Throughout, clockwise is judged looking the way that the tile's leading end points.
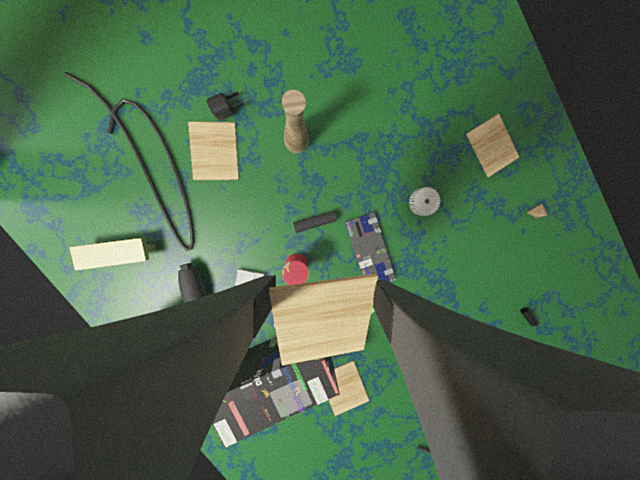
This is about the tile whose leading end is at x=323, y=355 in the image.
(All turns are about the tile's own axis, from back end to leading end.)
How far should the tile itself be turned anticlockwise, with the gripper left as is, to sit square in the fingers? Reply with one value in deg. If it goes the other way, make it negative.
-13
